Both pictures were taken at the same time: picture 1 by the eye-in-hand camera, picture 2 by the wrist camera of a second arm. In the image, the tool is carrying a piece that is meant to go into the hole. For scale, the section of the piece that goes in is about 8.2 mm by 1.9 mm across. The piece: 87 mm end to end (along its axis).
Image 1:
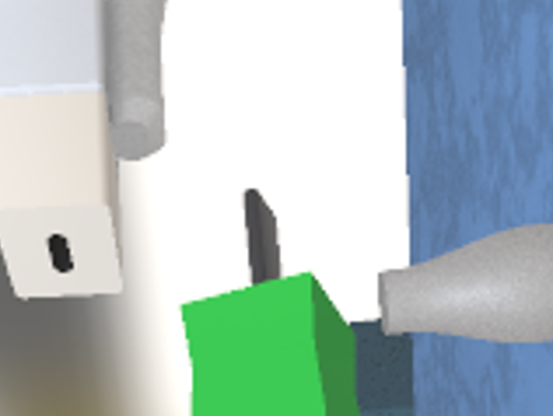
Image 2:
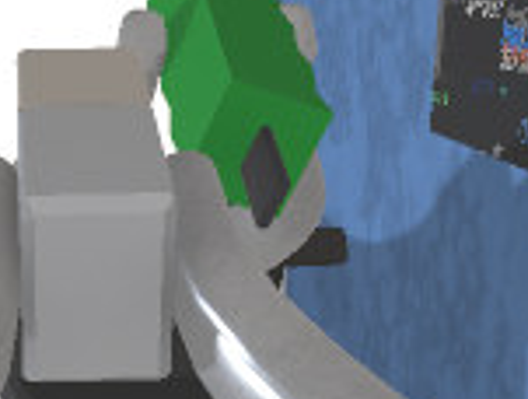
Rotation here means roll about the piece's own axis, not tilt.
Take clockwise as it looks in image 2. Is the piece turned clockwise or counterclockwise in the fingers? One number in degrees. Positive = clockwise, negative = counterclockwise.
21

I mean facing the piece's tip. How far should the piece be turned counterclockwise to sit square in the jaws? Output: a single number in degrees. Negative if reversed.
21
